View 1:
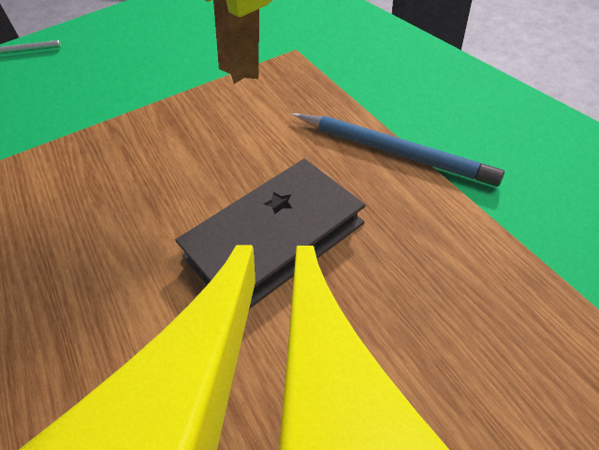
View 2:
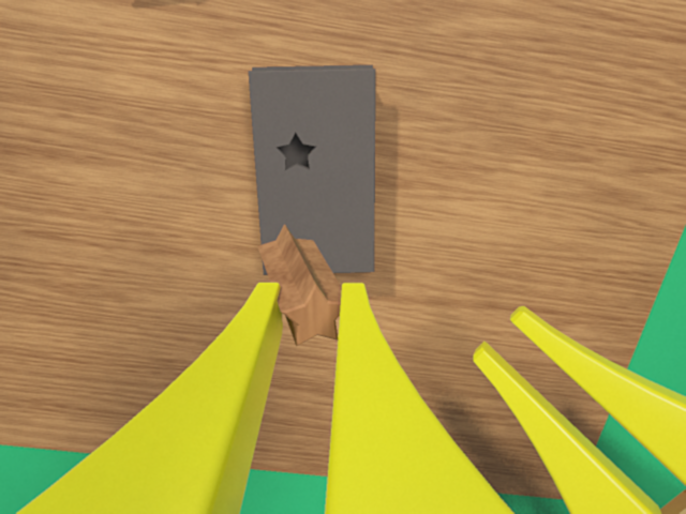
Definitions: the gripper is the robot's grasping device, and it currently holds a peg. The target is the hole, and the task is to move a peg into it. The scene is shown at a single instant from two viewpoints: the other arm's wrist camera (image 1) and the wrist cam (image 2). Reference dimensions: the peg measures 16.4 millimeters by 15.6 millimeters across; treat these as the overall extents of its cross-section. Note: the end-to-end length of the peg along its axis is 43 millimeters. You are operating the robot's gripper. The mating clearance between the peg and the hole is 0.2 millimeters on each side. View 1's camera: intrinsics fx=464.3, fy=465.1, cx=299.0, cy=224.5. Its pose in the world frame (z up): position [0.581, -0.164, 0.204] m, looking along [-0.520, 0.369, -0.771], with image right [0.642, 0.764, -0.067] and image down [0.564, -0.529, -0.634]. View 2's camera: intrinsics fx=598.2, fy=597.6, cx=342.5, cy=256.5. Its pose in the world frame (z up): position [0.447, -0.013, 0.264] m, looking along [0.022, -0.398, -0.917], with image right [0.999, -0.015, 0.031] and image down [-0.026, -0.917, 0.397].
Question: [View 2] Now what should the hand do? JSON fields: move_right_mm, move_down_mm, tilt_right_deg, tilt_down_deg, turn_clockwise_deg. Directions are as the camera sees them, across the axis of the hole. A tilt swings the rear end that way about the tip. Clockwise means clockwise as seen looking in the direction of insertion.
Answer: {"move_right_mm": 0.0, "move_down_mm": -8.6, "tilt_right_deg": -13, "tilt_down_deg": 1, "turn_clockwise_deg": 0}

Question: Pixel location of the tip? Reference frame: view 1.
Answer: [240, 70]

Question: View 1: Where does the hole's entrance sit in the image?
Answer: [279, 202]

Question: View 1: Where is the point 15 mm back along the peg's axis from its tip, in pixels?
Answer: [239, 38]

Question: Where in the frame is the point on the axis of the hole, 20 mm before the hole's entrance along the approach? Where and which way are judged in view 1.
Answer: [275, 176]

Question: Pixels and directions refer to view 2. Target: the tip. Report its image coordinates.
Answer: [285, 251]

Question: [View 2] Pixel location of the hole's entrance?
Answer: [296, 153]

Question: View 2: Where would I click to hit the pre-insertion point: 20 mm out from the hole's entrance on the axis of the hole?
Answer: [294, 165]

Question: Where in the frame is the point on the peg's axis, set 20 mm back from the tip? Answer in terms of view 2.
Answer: [298, 278]

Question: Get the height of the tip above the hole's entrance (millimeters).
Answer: 84.8

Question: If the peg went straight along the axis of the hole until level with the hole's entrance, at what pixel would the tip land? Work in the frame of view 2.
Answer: [297, 173]

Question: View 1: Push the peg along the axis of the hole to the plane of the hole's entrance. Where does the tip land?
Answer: [266, 210]
